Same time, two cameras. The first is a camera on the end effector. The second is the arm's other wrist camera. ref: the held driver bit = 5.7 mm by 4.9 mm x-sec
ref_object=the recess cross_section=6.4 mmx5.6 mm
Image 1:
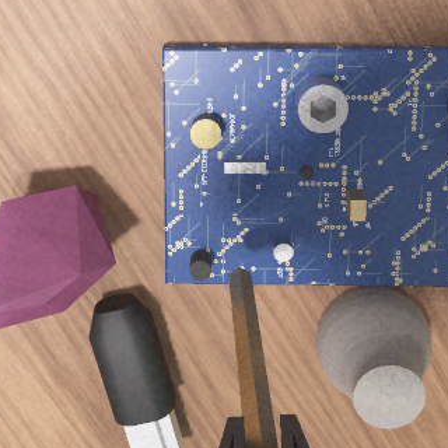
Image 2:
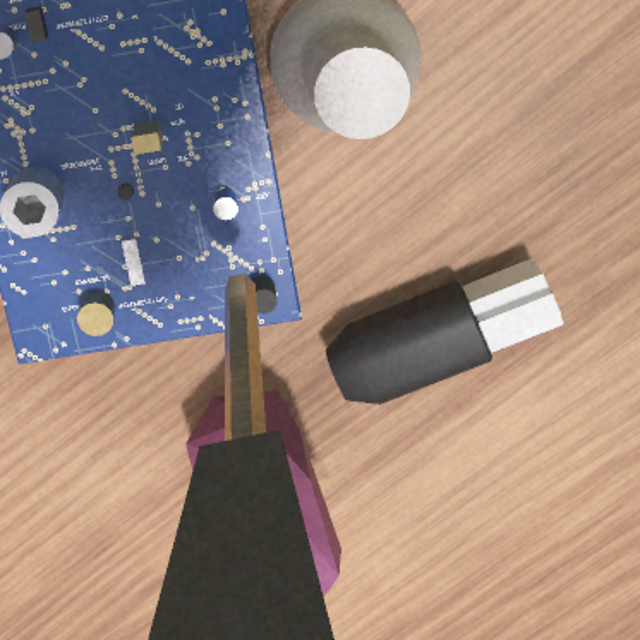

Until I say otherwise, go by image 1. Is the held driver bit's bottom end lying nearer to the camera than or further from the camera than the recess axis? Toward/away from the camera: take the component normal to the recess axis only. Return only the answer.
further
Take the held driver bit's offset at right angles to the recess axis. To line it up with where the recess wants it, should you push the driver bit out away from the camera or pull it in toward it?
Pull in
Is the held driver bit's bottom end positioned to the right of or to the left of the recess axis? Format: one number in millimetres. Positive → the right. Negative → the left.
-23
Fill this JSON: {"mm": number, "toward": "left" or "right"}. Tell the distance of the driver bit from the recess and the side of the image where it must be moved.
{"mm": 23, "toward": "right"}
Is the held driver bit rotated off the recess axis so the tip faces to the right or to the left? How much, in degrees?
left, 3°
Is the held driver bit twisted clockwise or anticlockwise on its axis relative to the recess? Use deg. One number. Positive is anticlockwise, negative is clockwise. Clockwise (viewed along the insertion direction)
+4
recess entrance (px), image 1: (323, 109)
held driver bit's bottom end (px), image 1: (239, 278)
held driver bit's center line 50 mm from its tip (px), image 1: (257, 420)
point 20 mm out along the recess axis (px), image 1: (333, 136)
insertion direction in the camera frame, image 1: [0.02, -0.24, 0.97]
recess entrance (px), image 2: (29, 209)
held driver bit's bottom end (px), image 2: (239, 286)
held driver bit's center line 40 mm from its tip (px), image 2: (244, 408)
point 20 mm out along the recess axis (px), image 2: (9, 258)
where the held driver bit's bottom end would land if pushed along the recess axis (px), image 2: (238, 265)
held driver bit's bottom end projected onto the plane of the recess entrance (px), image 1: (239, 261)
